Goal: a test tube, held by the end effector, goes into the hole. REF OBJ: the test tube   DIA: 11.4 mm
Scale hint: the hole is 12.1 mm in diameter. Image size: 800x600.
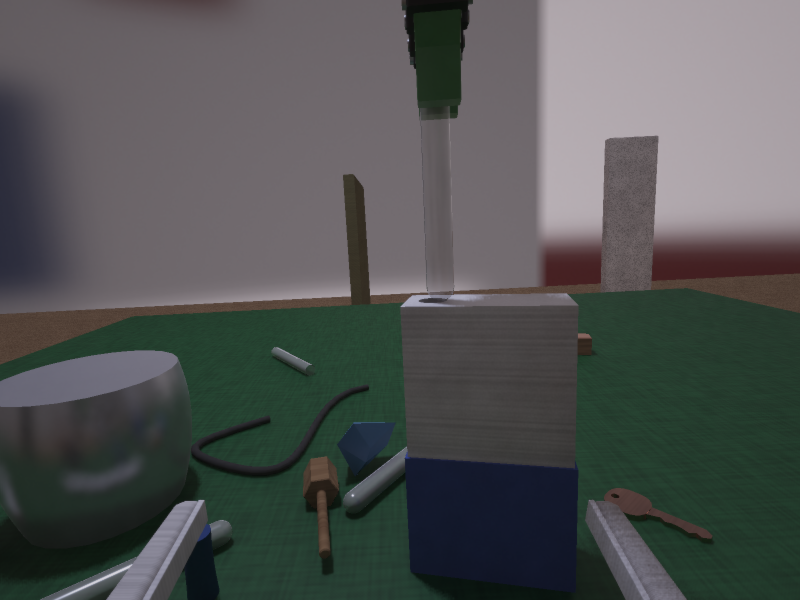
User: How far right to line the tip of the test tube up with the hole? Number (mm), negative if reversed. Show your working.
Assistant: Tip at [440, 300], hole at [432, 300]
Gap along the axis ≈ 0.2 mm
Pushed straight in, it lands at [440, 300]
Its miss has a component of 8.1 px right
Scale that way ≈ 2.4 px/mm
Offset = 8.1 / 2.4 = 3.4 mm
=> -3.4
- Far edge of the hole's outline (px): [432, 297]
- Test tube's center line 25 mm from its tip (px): [438, 239]
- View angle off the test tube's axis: 81 deg
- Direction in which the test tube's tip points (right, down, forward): [0.05, 0.99, 0.15]
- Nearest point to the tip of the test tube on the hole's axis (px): [432, 300]
